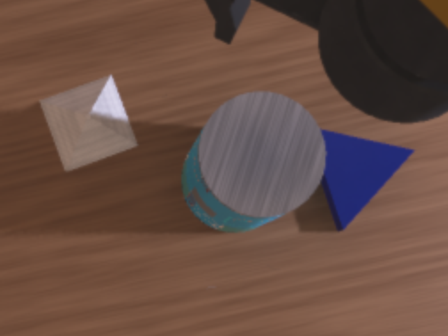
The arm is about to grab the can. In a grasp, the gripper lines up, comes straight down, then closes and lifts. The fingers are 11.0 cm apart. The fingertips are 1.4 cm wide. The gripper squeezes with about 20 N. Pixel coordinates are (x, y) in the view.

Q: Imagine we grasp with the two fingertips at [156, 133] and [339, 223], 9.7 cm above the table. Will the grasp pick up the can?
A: Yes
